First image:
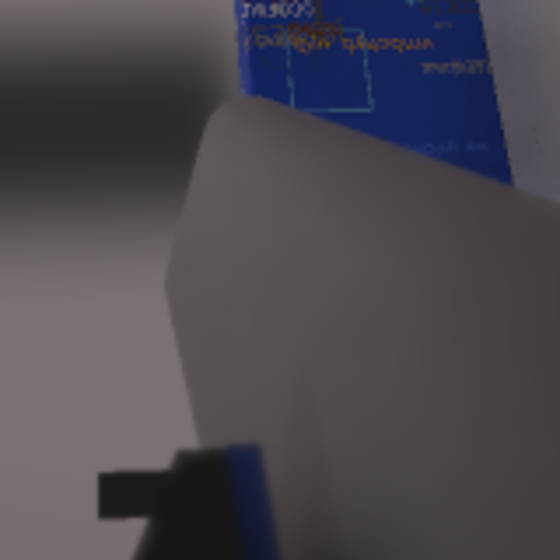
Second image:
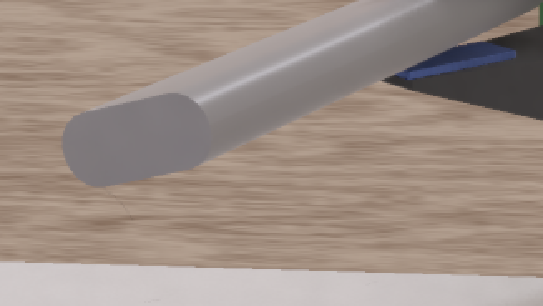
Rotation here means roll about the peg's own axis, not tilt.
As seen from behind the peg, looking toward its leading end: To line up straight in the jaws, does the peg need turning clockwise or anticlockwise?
anticlockwise
